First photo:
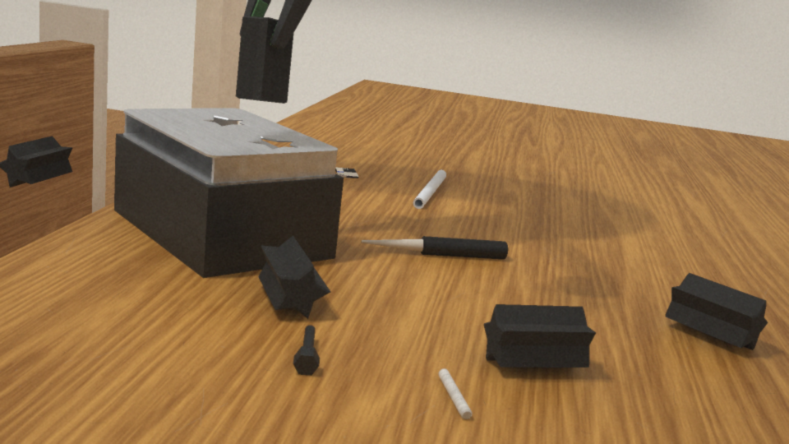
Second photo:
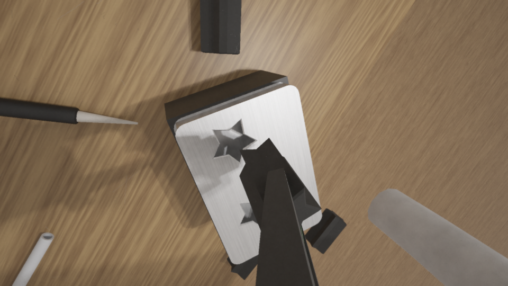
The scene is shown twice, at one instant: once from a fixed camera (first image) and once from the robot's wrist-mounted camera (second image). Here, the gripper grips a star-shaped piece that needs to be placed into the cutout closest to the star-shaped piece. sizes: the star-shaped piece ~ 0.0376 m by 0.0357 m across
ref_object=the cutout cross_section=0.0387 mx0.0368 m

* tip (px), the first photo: [261, 101]
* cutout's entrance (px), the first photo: [275, 142]
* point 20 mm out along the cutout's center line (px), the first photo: [277, 116]
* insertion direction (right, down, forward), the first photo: [-0.12, 0.95, 0.29]
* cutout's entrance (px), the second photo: [233, 142]
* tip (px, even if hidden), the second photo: [259, 159]
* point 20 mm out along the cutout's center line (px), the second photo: [240, 151]
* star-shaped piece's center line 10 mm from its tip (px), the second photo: [263, 166]
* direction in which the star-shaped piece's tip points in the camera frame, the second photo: [-0.29, -0.48, 0.83]
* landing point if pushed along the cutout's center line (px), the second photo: [246, 145]
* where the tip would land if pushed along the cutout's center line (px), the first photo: [258, 141]
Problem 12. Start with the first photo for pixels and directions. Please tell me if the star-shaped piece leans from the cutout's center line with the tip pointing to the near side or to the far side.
near side
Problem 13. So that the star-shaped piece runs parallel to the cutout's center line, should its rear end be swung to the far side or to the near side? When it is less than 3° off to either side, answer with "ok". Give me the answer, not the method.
near side
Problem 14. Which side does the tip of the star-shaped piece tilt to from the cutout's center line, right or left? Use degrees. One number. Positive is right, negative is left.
-1
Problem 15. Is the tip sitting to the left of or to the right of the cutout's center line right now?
left
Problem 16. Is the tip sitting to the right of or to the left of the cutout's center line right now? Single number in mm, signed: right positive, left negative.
-12.4
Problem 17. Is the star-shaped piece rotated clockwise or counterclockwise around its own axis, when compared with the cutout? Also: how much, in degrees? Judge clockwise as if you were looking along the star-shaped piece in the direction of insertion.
3° counterclockwise
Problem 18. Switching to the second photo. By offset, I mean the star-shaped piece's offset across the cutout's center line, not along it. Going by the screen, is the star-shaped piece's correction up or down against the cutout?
The correction is up on the screen.
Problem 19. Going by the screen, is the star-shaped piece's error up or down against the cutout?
The error is down on the screen.
